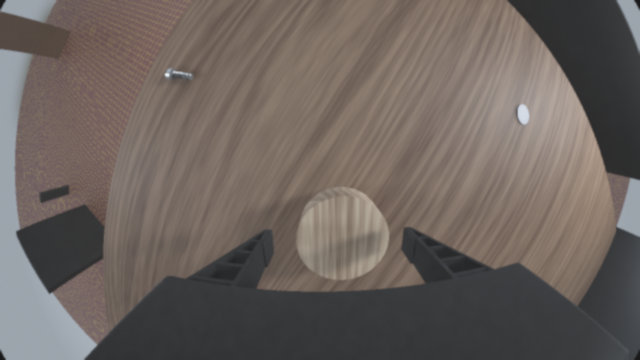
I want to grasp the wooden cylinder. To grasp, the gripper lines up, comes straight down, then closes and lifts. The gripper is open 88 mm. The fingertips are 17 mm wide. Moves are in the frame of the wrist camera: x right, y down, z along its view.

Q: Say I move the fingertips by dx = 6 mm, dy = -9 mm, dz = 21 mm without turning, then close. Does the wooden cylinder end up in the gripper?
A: Yes

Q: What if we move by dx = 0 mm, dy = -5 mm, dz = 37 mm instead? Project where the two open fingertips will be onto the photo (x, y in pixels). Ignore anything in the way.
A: (282, 223) and (387, 221)

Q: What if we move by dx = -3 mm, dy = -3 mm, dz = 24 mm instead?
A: (276, 228) and (388, 227)

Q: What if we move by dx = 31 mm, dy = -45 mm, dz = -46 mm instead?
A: (318, 170) and (482, 170)

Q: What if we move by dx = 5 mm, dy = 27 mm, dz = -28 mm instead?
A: (275, 296) and (420, 290)
